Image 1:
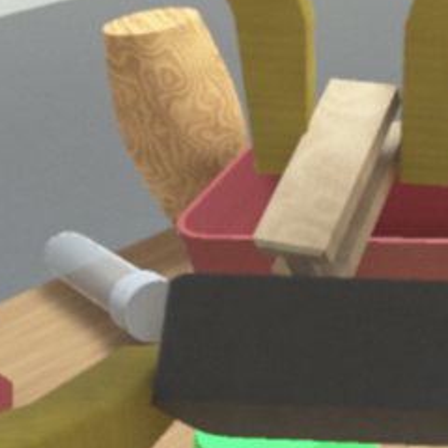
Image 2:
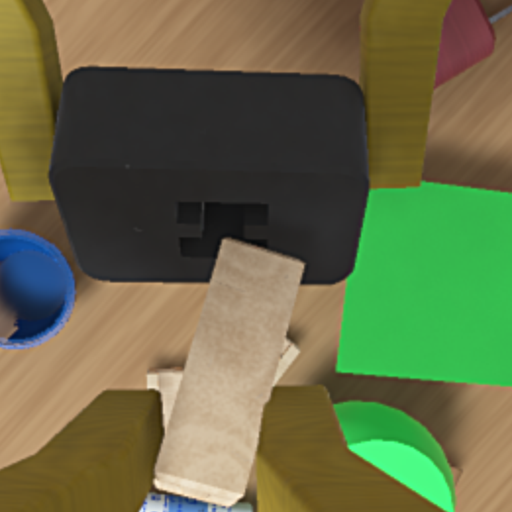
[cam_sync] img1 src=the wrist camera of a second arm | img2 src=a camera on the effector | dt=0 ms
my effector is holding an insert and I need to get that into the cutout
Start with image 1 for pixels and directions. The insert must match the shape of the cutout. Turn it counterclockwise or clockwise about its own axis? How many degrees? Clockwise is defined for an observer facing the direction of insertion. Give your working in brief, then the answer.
Across its tip, its midline runs from (268, 265) to (329, 276)
Matched to the cutout, that would run from (267, 262) to (330, 279)
So it's rolled about 9° clockwise
Answer: counterclockwise, 9°
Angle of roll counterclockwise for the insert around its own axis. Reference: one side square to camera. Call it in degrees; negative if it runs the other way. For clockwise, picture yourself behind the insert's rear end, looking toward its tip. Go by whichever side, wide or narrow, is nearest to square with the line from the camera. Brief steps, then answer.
Across its tip, its midline runs from (268, 265) to (329, 276)
Square to the camera, that would run from (266, 256) to (329, 285)
So it's rolled about 30° clockwise
Answer: -30
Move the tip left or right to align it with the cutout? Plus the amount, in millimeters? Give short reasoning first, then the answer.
Tip at (298, 271), cutout at (331, 308)
Gap along the axis ≈ 5.7 mm
Pushed straight in, it lands at (294, 306)
Its miss has a component of 37.0 px left
Scale that way ≈ 6.89 px/mm
Offset = 37.0 / 6.89 = 5.4 mm
Answer: right, 5.4 mm
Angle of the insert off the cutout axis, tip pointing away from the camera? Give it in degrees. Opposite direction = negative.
-8
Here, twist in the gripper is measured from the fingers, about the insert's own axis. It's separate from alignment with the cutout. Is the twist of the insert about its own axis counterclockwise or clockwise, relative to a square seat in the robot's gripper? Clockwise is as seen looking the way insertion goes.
clockwise
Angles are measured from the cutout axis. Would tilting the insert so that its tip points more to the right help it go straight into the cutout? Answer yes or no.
yes
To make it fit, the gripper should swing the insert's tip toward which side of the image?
Right
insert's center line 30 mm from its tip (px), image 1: (365, 124)
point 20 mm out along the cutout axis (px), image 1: (342, 186)
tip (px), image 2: (259, 263)
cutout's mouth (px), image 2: (222, 231)
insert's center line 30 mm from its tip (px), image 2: (203, 463)
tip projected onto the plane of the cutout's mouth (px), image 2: (260, 231)
